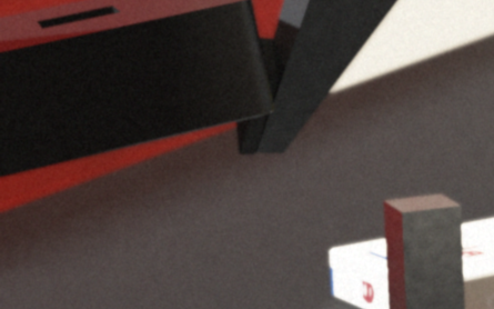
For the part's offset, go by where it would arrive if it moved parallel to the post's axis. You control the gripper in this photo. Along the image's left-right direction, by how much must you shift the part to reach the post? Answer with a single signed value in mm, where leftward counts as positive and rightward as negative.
-42.1 mm
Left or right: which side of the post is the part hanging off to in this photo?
left
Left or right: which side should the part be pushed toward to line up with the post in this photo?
right
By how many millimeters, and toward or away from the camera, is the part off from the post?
9.4 mm toward the camera.
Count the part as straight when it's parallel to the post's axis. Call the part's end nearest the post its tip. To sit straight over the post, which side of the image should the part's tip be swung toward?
Left
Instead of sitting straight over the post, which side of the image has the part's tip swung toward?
Right
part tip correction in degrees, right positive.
-8.2
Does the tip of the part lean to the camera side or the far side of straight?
It leans to the far side, by 1.8°.
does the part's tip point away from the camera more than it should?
yes
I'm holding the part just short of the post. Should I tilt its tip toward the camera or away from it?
Toward the camera.
